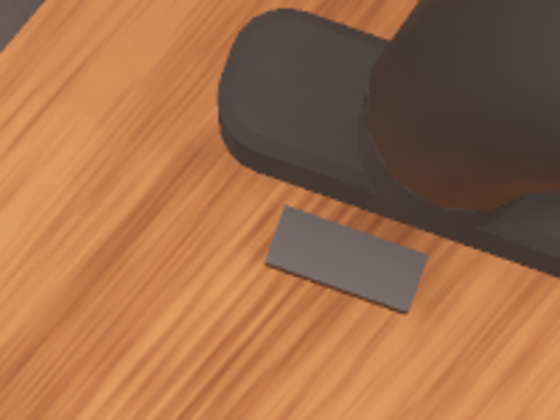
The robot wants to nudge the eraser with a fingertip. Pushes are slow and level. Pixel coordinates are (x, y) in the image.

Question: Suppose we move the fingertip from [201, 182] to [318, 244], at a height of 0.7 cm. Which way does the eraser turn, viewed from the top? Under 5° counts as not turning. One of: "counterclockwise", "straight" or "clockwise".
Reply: straight
